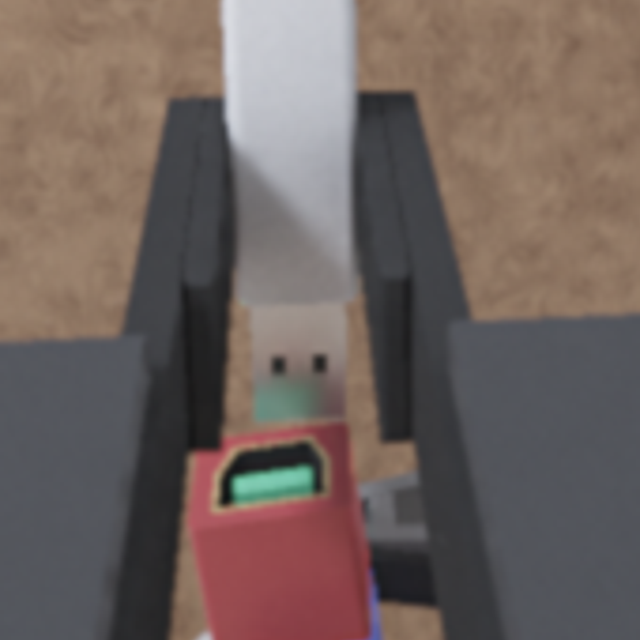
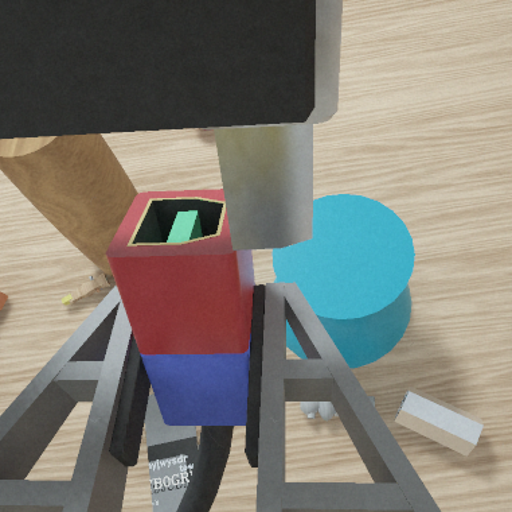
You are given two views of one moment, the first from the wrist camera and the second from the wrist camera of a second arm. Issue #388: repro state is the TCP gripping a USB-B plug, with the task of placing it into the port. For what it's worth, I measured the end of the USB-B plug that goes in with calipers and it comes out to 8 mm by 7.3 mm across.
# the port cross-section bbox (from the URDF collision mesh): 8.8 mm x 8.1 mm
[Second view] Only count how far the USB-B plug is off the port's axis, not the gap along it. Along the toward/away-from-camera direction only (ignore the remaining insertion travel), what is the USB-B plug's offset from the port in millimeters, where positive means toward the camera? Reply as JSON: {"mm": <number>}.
{"mm": 4}
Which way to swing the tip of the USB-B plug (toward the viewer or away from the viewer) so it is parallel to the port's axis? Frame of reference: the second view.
toward
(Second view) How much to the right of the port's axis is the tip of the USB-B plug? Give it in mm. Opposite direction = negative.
9
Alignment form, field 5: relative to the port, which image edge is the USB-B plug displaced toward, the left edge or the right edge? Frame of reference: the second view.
Right edge
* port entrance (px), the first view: (271, 472)
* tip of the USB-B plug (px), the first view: (300, 399)
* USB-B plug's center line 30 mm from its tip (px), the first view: (291, 82)
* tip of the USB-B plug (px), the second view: (273, 223)
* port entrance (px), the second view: (181, 219)
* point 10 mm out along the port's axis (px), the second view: (160, 118)
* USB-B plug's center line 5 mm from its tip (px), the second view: (270, 177)
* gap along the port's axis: 1 mm
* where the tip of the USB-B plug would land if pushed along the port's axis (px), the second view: (273, 229)
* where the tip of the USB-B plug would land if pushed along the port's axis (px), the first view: (301, 405)
